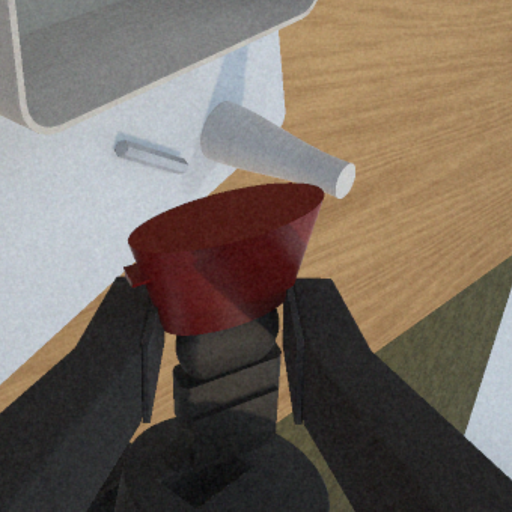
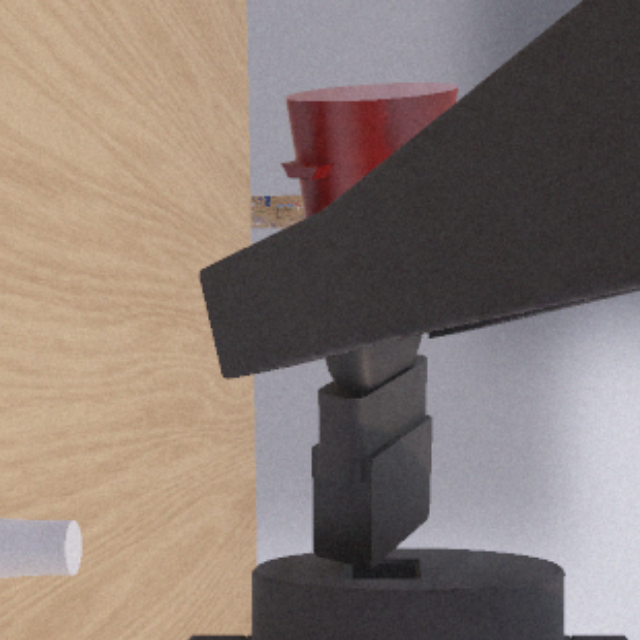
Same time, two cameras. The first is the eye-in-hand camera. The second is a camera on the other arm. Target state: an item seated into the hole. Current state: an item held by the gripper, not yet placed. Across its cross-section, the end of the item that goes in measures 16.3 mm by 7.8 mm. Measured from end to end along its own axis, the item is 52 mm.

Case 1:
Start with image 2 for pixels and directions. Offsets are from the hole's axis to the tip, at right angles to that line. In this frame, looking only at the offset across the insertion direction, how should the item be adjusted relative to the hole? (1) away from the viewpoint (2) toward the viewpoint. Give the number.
2
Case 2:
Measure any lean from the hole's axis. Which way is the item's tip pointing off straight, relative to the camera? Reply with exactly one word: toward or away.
away
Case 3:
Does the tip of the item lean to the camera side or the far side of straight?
It leans to the far side, by 20°.
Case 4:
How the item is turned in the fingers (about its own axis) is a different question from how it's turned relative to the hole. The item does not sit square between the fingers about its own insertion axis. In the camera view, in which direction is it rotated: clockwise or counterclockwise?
Counterclockwise
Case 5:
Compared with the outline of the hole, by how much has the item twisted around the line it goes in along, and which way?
Clockwise, 25°.
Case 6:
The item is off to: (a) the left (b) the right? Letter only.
a
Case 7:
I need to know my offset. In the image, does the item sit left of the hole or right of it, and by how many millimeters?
Left of it, 1 mm
